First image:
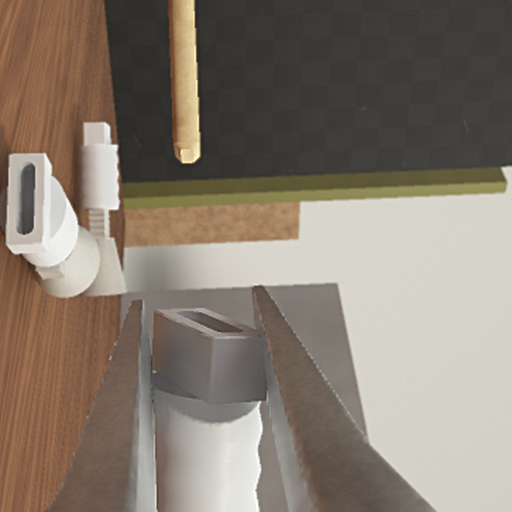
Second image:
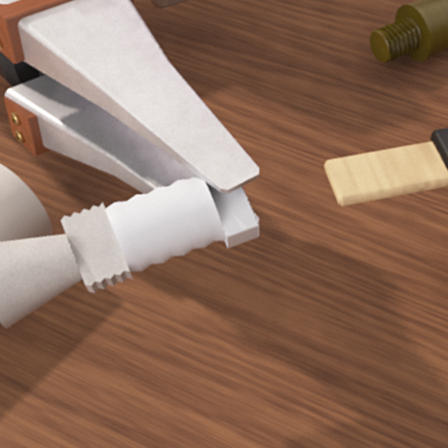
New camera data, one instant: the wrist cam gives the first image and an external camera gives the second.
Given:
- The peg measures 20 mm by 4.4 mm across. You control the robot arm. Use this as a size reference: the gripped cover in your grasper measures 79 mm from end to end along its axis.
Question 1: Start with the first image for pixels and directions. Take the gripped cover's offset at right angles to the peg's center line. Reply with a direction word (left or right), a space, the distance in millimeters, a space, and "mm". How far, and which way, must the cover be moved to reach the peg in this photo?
left 3 mm
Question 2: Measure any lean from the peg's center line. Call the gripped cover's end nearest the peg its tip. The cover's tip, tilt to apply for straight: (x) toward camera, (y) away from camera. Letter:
y
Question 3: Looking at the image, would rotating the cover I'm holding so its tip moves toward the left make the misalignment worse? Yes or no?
No
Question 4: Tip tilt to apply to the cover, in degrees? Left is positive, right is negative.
+5°
